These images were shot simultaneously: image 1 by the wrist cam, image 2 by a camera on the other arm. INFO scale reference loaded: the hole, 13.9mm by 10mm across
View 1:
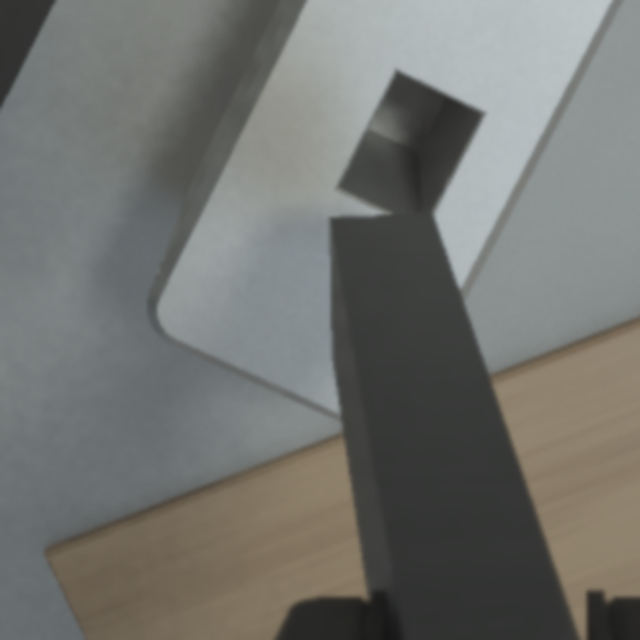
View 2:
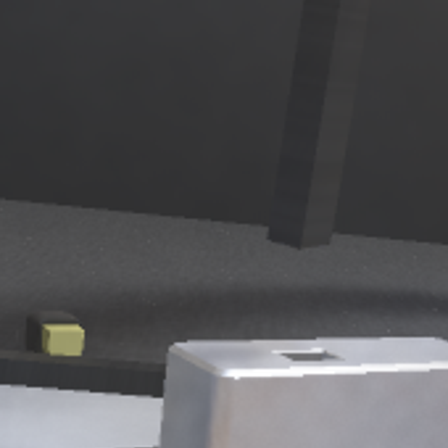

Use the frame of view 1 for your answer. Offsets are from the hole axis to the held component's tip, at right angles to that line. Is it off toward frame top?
No
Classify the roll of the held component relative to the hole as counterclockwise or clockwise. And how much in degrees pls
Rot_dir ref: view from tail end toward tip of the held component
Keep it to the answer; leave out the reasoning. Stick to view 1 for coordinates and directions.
Counterclockwise, 27.0 deg
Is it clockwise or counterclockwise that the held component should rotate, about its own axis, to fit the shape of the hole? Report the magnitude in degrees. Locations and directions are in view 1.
Clockwise, 27.0 deg
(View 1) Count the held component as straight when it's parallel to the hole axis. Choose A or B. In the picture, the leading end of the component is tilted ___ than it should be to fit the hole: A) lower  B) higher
B
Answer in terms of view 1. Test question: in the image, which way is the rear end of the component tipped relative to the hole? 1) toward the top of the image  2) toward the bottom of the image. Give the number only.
2
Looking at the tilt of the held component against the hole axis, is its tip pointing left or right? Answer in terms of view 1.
Left
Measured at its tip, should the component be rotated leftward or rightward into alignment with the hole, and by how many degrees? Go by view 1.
Rightward, 4.7°
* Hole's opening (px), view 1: [410, 151]
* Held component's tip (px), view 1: [381, 283]
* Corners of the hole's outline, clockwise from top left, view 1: [397, 72], [482, 114], [423, 229], [338, 188]
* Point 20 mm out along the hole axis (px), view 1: [412, 200]
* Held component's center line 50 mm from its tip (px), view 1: [440, 529]
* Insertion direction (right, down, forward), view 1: [-0.05, -0.22, 0.97]
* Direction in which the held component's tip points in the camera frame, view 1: [-0.13, -0.26, 0.96]
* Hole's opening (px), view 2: [309, 355]
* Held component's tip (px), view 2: [298, 243]
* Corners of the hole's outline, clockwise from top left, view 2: [274, 351], [322, 349], [344, 359], [295, 360]
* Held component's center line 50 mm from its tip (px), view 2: [332, 33]
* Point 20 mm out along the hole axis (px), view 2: [318, 274]
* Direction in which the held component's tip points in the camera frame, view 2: [-0.17, 0.97, 0.17]
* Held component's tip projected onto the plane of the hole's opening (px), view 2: [286, 355]
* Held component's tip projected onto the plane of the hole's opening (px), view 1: [382, 205]
